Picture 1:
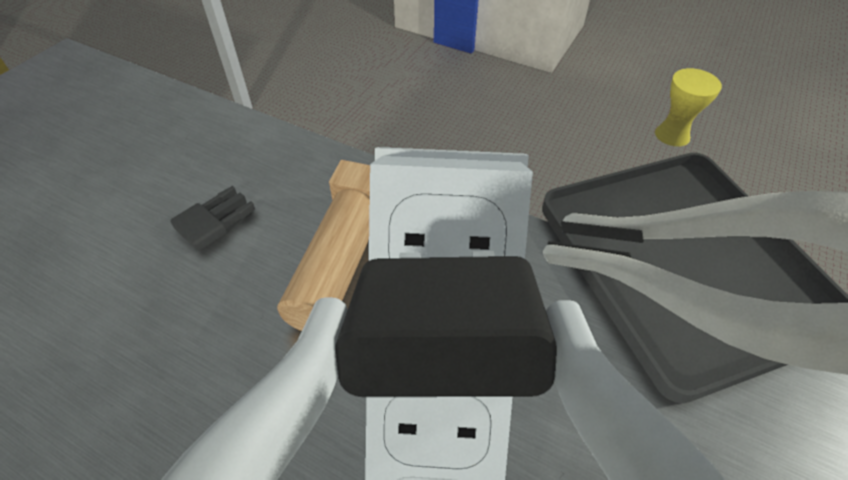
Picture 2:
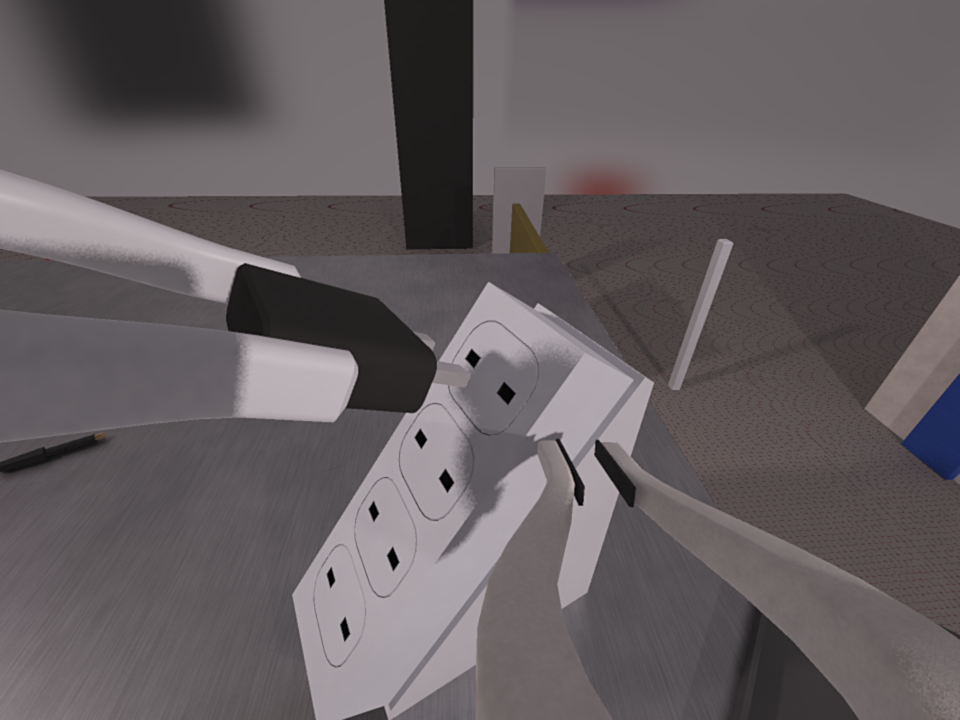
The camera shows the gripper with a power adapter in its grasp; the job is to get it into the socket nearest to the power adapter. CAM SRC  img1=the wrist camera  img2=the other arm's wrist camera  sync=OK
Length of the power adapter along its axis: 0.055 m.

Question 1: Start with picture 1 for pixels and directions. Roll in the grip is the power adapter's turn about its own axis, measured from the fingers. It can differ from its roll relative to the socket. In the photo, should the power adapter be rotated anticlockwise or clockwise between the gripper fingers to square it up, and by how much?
It should be rotated 2° clockwise between the fingers.
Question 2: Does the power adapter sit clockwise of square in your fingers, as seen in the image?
No
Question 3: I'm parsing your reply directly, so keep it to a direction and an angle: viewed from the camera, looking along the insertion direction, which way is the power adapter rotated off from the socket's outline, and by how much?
counterclockwise 4°
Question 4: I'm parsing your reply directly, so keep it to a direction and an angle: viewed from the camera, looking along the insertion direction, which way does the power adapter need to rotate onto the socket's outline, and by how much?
clockwise 4°
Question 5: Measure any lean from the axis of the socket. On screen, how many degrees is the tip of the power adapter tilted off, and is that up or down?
9°, up
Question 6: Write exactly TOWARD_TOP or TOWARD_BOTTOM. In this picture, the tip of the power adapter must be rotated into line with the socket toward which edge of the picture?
TOWARD_BOTTOM
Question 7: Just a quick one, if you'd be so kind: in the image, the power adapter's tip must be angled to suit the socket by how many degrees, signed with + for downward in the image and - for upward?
+9°
